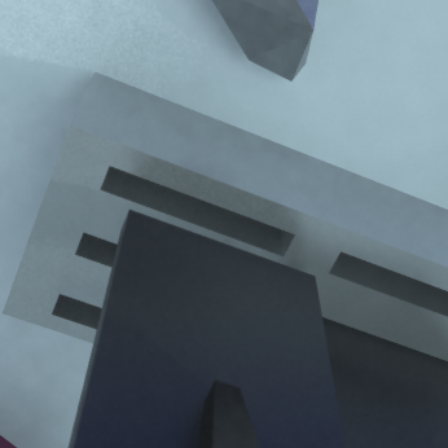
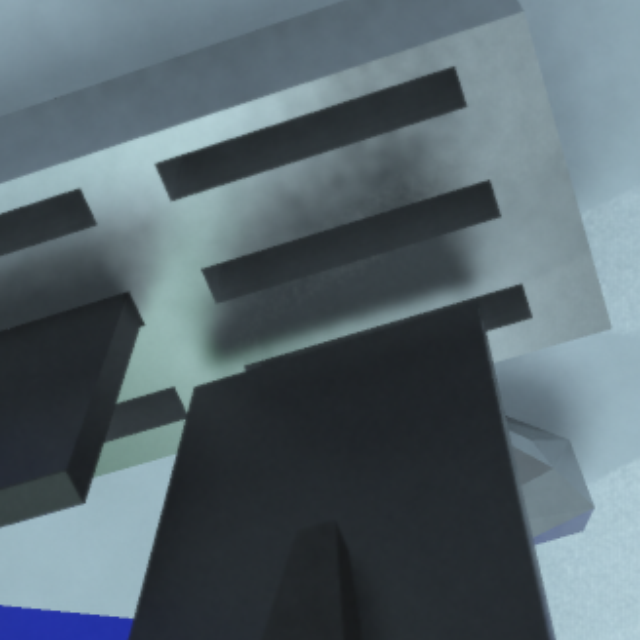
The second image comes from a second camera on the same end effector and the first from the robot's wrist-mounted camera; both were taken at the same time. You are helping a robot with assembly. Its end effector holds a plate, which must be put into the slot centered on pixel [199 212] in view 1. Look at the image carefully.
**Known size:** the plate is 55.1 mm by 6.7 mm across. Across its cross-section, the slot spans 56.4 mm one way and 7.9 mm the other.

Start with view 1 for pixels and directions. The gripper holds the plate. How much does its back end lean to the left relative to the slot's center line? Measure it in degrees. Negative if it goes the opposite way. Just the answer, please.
+1.3
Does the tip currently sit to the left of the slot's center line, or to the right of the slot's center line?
right
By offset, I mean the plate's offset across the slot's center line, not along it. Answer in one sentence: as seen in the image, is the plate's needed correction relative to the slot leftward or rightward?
Its needed correction is leftward.
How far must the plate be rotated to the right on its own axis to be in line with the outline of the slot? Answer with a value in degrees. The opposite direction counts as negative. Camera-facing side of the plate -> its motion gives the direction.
+0.3
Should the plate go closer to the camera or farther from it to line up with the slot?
Closer
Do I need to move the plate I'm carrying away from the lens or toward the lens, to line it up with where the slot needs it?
I need to move it toward the lens.
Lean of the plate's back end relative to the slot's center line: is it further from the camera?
yes
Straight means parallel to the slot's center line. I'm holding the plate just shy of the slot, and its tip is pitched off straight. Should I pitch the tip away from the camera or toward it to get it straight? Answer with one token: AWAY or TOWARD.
AWAY
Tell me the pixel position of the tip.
(219, 252)
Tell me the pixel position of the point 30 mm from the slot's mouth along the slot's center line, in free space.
(197, 267)
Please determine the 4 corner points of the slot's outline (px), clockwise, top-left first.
(109, 165), (295, 234), (283, 256), (100, 189)
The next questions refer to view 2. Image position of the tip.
(338, 359)
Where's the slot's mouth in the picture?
(386, 342)
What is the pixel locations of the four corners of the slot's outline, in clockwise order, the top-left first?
(243, 365), (522, 283), (533, 318), (257, 398)
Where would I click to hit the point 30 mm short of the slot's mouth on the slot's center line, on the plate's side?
(393, 432)
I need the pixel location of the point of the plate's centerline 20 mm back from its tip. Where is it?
(336, 416)
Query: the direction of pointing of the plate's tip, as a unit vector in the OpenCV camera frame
[0.01, -0.38, 0.93]
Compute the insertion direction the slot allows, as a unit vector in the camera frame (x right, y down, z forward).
[0.00, -0.42, 0.91]
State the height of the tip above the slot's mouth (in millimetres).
9
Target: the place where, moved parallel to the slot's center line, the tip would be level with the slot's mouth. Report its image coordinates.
(338, 333)
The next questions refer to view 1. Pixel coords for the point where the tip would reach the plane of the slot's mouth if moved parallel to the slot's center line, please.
(219, 236)
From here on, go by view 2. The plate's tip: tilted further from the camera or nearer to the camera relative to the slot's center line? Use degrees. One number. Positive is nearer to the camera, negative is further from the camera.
-3.0
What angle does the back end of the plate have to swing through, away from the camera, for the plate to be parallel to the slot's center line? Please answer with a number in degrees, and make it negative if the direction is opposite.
+3.0
